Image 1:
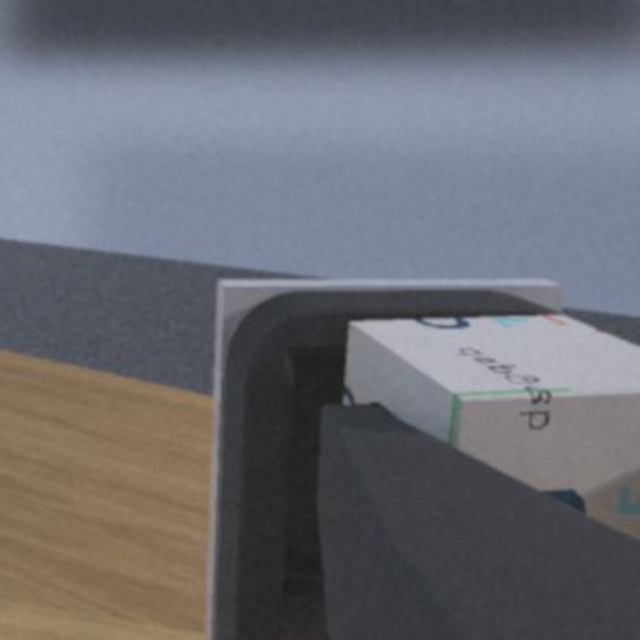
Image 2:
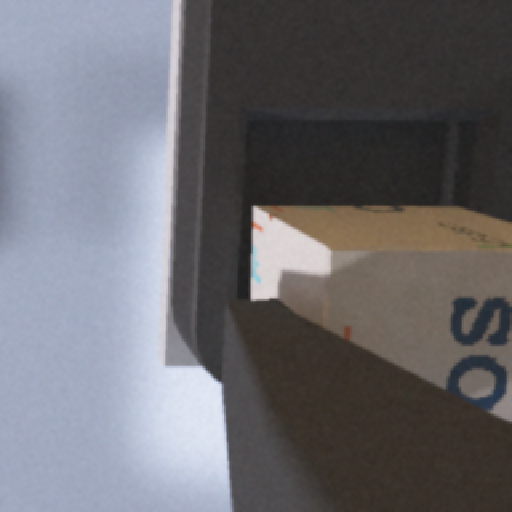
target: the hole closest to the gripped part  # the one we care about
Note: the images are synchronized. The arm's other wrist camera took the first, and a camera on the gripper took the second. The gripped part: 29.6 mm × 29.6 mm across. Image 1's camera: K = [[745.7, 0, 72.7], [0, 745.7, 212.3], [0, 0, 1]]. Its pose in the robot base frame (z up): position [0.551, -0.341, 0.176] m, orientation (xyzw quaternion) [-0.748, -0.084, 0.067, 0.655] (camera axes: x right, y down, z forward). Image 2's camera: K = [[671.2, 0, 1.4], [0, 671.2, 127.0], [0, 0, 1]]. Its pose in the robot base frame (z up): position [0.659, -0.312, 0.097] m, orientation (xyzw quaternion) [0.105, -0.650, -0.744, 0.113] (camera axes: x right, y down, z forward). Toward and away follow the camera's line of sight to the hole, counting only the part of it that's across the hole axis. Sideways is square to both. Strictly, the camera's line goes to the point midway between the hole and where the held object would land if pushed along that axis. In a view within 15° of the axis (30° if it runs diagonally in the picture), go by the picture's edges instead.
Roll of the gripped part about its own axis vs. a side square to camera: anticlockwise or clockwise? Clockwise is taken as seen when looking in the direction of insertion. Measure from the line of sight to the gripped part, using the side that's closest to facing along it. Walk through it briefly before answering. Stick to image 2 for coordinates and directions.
Across its leading end, its midline runs from [345, 396] to [353, 208]
Square to the camera, that would run from [291, 380] to [408, 225]
So it's rolled about 34° anticlockwise
=> Anticlockwise

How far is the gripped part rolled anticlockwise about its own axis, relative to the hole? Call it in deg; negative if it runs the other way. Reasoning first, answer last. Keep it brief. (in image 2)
Across its leading end, its midline runs from [345, 396] to [353, 208]
Matched to the hole, that would run from [344, 396] to [354, 208]
So it's rolled about 0°
=> 0

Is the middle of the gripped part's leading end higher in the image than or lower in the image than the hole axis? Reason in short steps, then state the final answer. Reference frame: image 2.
Leading end at [349, 303], hole at [361, 238]
Gap along the axis ≈ 1.7 mm
Pushed straight in, it lands at [343, 299]
Its miss has a component of 61.3 px toward the bottom of the picture
Scale that way ≈ 6.66 px/mm
Offset = 61.3 / 6.66 = 9.2 mm
=> Lower

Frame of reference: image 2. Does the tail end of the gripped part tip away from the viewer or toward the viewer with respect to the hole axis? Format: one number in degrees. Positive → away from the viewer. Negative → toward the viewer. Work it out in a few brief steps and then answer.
Leading end at [349, 303]
20 mm back along its center line: [433, 361]
If it were straight, that would be at [443, 369]
The difference has a component of 11.6 px toward the viewer
At about 7.64 px/mm, that's 11.6 / 7.64 = 1.5 mm
Its tail end leans asin(1.5 / 20) = 4° that way, so its leading end points away from the viewer
=> -4

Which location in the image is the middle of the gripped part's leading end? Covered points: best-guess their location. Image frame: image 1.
[445, 423]

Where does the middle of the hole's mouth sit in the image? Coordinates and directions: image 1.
[419, 483]

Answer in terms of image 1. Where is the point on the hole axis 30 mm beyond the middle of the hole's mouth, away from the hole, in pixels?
[573, 633]

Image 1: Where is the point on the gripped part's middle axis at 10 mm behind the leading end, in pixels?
[494, 460]

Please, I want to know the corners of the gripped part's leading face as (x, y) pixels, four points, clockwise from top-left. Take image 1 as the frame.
[350, 323], [557, 317], [532, 514], [335, 526]

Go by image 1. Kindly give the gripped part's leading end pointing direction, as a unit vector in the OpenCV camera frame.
[-0.11, -0.18, 0.98]

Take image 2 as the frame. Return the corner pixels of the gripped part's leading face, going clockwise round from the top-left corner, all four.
[255, 208], [452, 209], [441, 397], [249, 396]

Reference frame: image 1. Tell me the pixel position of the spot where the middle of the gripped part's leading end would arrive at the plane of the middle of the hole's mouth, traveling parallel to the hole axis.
[438, 417]

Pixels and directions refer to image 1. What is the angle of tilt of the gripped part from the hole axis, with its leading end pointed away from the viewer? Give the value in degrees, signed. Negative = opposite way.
-4

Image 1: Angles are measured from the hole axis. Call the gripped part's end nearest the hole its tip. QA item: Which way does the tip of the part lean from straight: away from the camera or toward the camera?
The tip leans 4° toward the camera.
